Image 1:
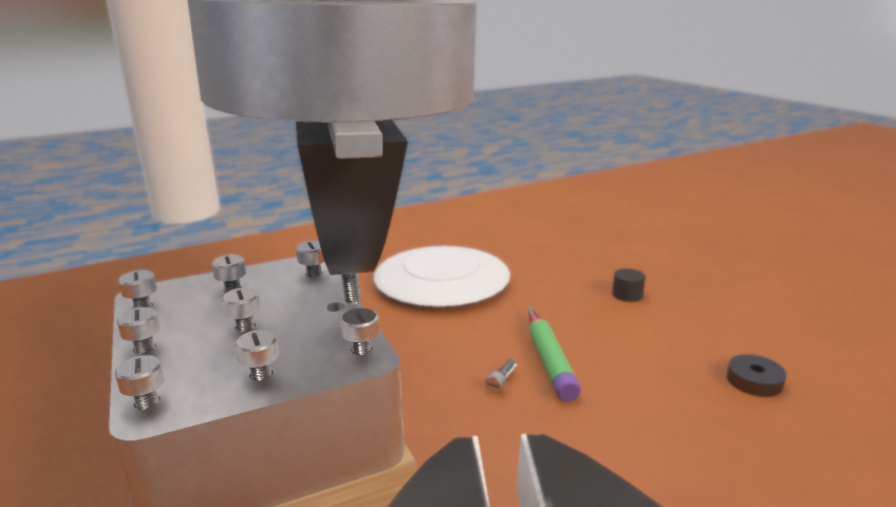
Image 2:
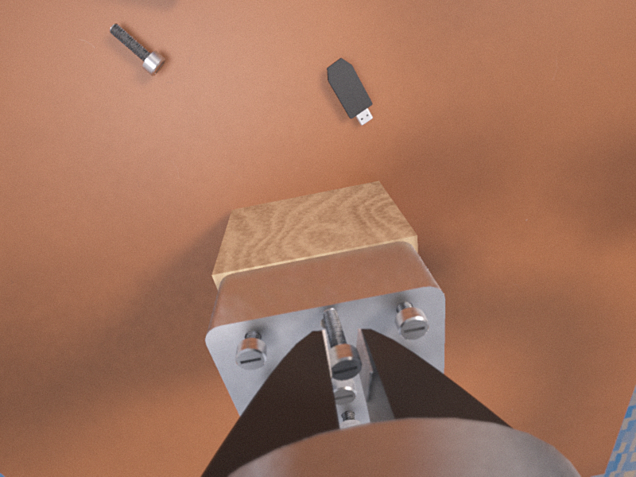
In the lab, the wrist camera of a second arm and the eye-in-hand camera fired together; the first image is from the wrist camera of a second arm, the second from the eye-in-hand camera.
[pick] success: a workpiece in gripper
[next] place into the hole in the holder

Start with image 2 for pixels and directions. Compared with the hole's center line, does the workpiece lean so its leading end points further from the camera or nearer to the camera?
nearer
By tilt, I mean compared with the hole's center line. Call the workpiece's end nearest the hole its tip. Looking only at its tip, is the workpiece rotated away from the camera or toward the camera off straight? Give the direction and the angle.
Toward the camera, 3°
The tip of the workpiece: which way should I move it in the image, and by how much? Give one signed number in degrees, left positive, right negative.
-4°
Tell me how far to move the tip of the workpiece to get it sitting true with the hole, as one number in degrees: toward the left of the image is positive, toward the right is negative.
-4°
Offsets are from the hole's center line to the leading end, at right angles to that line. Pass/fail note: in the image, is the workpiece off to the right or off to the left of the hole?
Off to the right
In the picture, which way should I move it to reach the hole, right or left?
left
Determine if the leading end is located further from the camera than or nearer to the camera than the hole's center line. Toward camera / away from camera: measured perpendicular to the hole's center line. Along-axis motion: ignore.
nearer
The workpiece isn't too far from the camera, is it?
No, it isn't.
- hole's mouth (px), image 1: [335, 306]
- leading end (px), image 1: [352, 300]
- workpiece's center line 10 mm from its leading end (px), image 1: [349, 275]
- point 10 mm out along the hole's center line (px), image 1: [332, 281]
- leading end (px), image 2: [330, 313]
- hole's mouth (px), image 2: [328, 322]
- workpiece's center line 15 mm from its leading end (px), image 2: [338, 344]
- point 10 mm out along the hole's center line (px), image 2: [331, 341]
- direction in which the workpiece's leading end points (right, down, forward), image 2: [-0.16, -0.52, 0.84]
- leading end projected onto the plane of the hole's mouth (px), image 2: [329, 310]
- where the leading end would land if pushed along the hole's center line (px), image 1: [353, 304]
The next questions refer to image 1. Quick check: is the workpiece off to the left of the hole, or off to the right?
It's off to the right.
